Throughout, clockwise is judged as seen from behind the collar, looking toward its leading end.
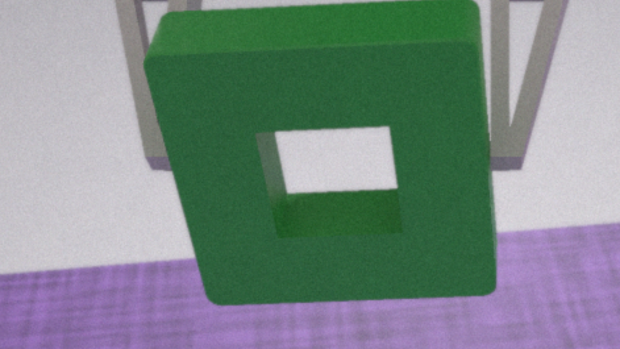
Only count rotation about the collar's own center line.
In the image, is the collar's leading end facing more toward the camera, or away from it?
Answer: toward
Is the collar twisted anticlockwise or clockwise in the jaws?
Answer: clockwise
